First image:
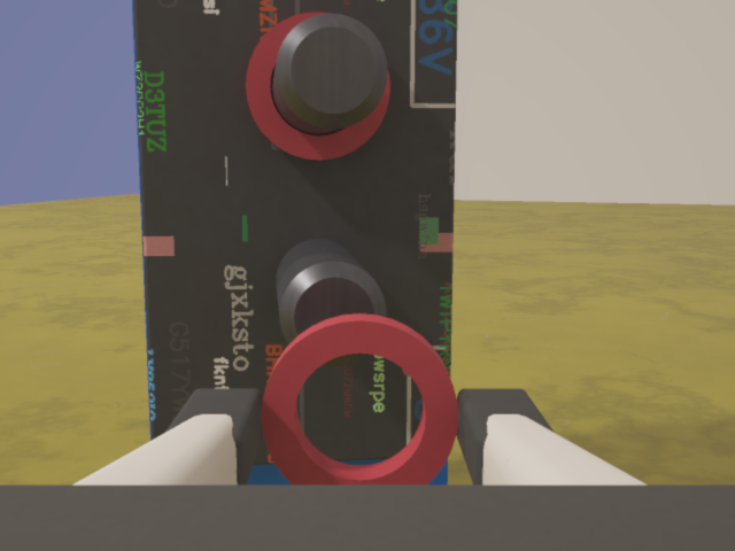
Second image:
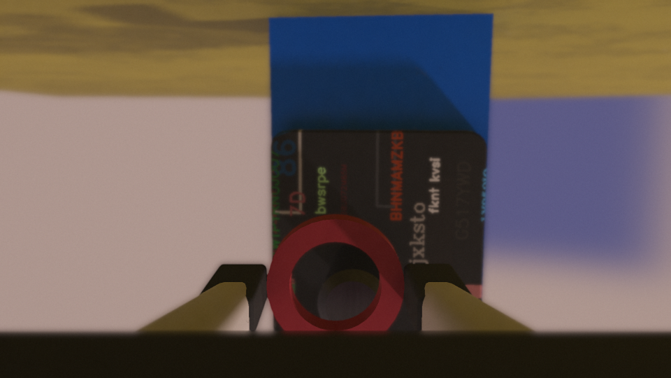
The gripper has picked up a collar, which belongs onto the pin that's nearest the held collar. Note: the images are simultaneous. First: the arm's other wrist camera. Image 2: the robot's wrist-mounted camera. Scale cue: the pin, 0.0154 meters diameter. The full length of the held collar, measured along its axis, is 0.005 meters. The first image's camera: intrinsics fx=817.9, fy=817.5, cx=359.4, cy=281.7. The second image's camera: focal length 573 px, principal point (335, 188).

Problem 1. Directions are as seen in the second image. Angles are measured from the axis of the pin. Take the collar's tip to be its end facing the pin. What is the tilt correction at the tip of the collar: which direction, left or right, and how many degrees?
Right, 6.6°
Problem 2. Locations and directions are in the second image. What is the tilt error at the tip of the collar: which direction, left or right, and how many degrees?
Left, 6.6°
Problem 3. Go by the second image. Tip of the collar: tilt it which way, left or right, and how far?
6.6° to the right
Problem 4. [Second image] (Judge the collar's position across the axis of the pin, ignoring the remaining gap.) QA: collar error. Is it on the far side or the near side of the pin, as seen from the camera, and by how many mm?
Near side, 8 mm
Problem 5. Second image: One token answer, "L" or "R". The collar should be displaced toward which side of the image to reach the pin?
R
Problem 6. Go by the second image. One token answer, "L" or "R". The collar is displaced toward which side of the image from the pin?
L
